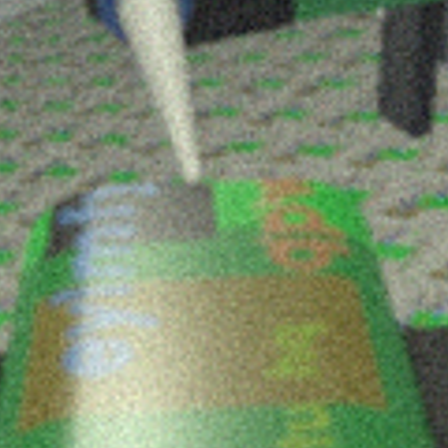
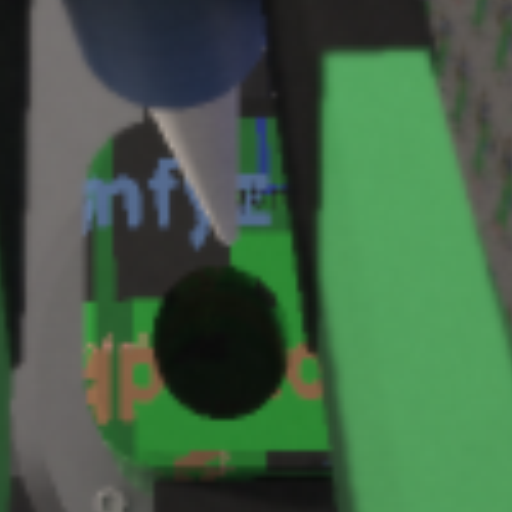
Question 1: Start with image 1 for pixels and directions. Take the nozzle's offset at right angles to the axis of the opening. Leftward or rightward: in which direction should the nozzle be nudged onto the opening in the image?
Rightward
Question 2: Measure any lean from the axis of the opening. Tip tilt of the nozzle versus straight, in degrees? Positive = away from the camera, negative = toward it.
+5°
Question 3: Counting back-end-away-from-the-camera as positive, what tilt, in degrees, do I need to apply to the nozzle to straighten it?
5 degrees
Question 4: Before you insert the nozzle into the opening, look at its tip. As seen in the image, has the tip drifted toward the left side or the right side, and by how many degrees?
The right side, 7 degrees
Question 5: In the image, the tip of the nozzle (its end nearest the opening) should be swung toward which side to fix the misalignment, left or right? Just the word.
left
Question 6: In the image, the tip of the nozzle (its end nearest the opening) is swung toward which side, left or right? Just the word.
right
